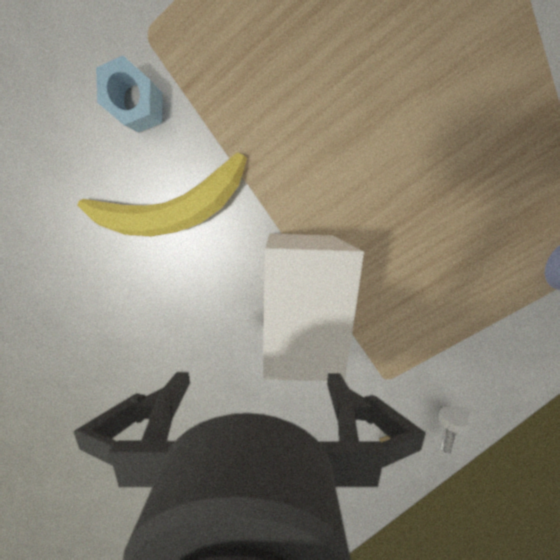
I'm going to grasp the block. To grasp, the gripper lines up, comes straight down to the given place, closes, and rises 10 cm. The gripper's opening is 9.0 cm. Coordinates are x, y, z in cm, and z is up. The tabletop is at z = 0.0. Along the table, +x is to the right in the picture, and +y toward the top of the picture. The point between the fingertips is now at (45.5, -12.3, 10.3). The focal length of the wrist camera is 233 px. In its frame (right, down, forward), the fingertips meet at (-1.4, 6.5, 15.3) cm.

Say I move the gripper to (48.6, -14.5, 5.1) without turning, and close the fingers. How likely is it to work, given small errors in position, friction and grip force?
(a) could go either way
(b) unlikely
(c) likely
a

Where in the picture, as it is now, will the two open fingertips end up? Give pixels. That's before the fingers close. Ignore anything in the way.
(248, 357) and (348, 358)

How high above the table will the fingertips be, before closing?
5.1 cm
